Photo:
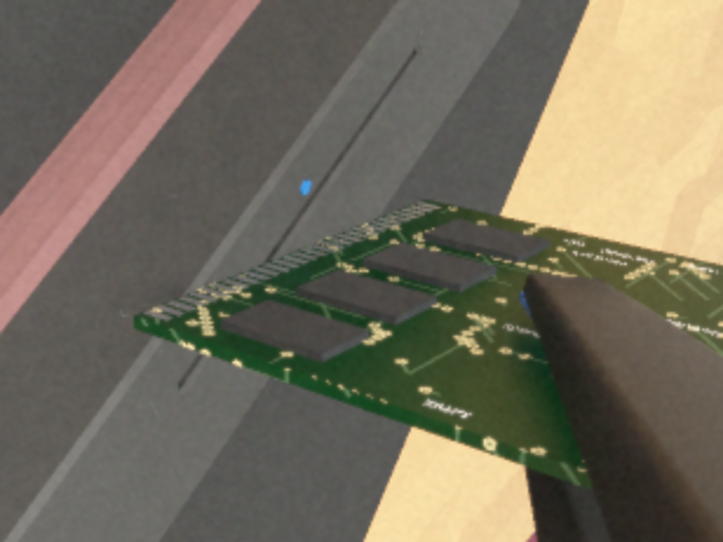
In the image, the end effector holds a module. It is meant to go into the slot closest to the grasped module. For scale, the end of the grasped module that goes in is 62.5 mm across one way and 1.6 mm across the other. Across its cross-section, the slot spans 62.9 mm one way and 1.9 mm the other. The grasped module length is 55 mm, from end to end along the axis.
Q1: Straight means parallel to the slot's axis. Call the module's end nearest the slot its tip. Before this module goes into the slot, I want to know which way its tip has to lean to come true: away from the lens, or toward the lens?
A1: Toward the lens
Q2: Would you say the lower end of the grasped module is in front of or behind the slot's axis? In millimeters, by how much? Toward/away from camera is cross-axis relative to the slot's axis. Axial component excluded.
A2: In front, 6.1 mm
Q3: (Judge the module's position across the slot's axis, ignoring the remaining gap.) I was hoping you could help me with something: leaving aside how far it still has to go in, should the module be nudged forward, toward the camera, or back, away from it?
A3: back
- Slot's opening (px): [309, 208]
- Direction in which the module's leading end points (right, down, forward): [-0.73, -0.26, 0.63]
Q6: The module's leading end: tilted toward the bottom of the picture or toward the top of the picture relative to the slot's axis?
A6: Down
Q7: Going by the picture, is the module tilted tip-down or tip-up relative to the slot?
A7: tip-down
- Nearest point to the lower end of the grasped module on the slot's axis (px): [331, 216]
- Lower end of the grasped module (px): [296, 255]
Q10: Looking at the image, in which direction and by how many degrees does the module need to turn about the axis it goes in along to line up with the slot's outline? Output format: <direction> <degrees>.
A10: counterclockwise 34
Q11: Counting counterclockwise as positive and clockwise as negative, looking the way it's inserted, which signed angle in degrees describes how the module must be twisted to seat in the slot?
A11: 34°
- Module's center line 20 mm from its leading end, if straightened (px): [435, 308]
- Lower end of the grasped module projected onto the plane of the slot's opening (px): [273, 246]
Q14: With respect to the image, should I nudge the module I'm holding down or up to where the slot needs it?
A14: up
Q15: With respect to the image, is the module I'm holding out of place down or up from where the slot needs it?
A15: down
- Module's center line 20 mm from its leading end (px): [430, 292]
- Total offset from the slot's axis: 8.9 mm
